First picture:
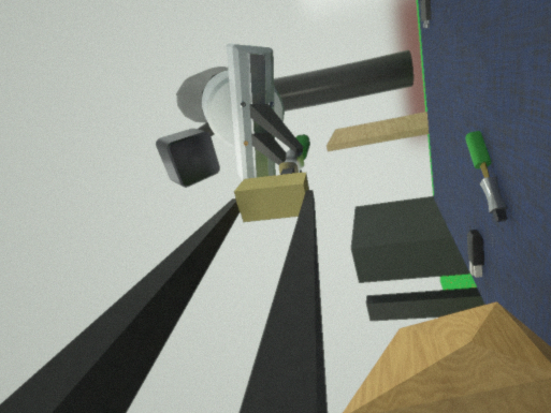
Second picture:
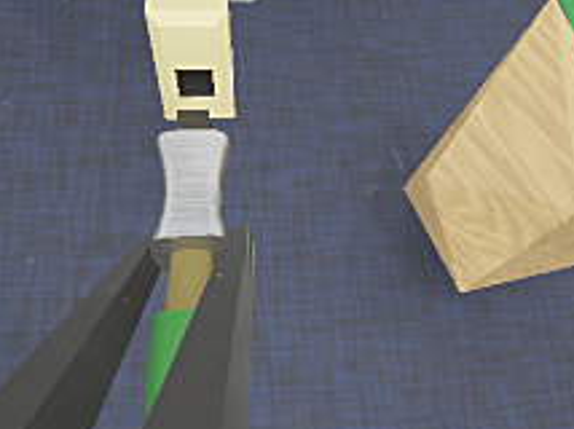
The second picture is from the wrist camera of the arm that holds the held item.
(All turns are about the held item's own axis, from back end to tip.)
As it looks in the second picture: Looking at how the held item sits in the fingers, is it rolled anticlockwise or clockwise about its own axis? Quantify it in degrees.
clockwise, 12°
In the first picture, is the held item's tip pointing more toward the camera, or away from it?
toward
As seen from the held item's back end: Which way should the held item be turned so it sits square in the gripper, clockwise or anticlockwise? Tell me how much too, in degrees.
anticlockwise, 12°
